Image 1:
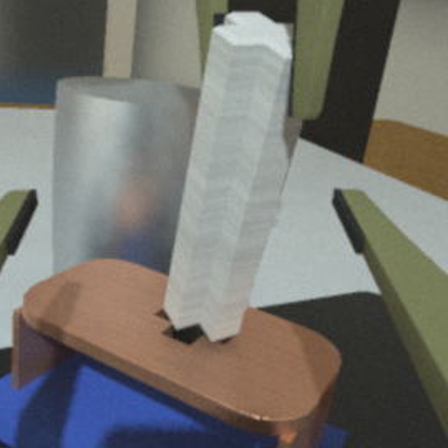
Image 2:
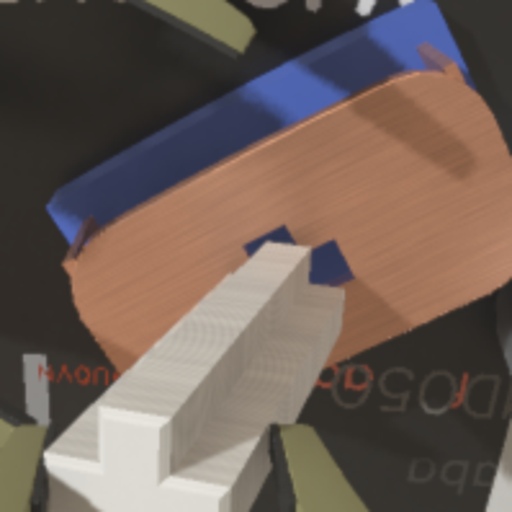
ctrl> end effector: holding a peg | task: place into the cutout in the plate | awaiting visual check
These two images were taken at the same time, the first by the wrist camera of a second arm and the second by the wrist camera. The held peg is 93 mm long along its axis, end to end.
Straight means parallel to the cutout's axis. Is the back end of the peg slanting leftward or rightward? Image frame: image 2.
It slants leftward.

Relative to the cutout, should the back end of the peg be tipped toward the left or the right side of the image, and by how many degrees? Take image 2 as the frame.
Toward the right side, 14 degrees

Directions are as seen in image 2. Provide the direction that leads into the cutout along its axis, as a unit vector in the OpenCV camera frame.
[0.07, -0.57, 0.82]

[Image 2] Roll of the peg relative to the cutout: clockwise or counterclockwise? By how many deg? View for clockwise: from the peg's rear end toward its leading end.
31 degrees clockwise

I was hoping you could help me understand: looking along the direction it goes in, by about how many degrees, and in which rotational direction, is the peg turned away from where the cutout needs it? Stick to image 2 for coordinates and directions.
31° clockwise

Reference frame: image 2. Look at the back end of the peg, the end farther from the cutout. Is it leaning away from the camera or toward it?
Toward it

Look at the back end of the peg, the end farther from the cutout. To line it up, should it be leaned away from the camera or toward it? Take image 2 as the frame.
Away

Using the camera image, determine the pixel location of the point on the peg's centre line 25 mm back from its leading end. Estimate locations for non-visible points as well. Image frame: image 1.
x=218, y=253

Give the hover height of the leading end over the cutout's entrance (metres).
0.0046

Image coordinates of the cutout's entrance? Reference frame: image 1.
x=196, y=322

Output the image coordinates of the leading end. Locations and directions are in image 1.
x=204, y=311

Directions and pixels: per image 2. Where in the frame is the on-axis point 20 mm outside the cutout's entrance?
x=296, y=322

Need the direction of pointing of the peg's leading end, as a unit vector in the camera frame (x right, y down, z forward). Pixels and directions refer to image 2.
[0.34, -0.44, 0.83]

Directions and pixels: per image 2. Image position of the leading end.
x=286, y=300

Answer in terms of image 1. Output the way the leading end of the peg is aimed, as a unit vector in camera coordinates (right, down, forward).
[-0.14, 0.79, 0.59]

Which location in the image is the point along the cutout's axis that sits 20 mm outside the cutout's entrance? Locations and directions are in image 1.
x=204, y=267

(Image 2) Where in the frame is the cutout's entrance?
x=291, y=284

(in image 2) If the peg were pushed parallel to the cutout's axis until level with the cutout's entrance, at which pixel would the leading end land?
x=285, y=291

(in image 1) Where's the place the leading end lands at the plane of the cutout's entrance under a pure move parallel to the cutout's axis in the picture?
x=203, y=323

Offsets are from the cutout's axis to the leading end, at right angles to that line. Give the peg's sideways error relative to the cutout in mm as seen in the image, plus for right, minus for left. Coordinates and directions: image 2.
-1.6 mm

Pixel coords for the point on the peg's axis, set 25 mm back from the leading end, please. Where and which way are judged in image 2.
x=259, y=336
